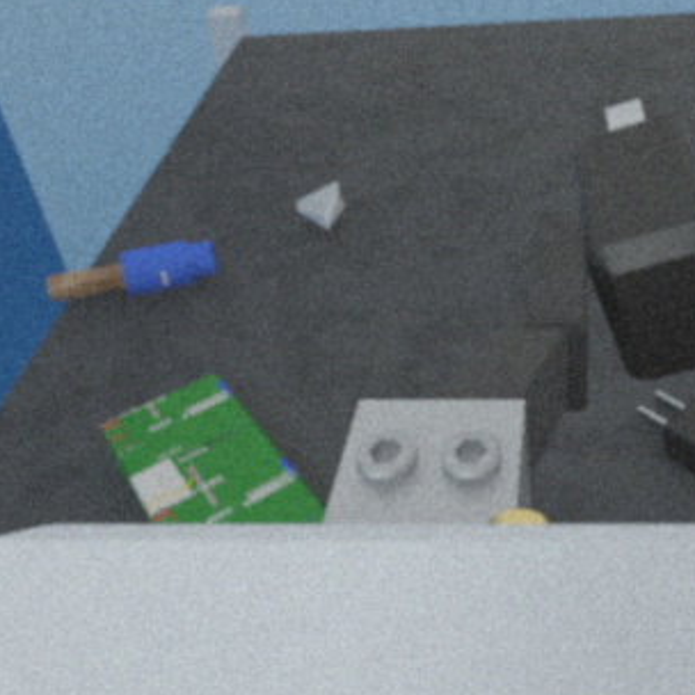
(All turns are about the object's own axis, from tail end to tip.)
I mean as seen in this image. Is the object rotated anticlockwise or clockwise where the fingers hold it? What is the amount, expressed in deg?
17 deg anticlockwise
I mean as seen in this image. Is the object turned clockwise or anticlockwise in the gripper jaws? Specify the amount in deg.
17 deg anticlockwise
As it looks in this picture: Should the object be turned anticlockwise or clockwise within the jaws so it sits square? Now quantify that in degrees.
17 deg clockwise
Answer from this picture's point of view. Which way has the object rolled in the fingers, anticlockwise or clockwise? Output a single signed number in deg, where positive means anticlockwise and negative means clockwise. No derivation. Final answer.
17
